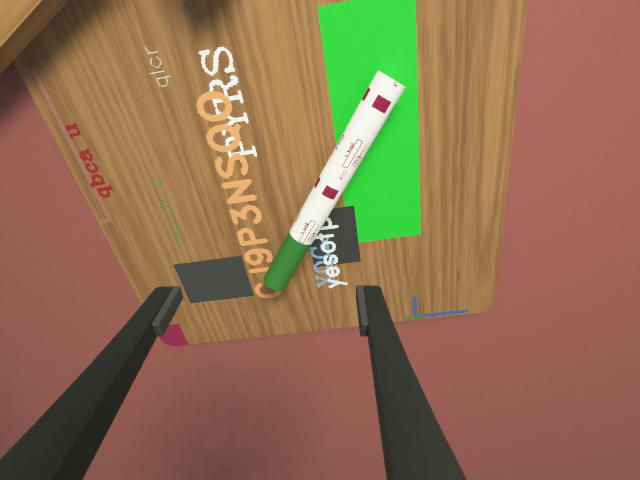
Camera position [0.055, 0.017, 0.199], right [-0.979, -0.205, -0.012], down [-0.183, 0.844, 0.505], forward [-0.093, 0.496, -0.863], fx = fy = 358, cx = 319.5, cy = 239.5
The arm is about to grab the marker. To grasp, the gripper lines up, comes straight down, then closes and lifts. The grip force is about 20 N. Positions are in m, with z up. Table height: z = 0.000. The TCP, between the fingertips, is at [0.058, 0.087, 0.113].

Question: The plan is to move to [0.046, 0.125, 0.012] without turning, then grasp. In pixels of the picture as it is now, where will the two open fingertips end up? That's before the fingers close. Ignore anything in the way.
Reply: [257, 238] and [345, 238]

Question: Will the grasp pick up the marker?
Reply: No

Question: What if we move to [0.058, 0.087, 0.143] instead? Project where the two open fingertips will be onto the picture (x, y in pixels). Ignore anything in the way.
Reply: [137, 373] and [365, 373]

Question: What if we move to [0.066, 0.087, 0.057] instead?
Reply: [207, 207] and [328, 206]

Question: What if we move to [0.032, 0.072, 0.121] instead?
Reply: [269, 283] and [465, 282]

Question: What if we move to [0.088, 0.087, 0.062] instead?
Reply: [150, 203] and [276, 202]
